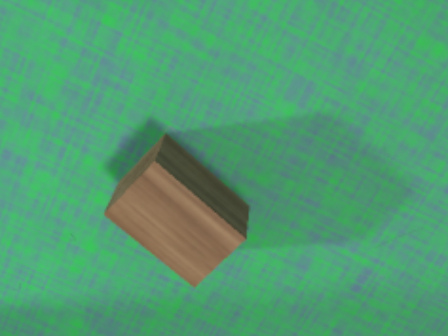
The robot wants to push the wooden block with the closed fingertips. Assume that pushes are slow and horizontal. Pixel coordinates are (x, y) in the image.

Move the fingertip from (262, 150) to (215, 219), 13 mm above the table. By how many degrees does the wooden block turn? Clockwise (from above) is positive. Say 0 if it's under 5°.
31
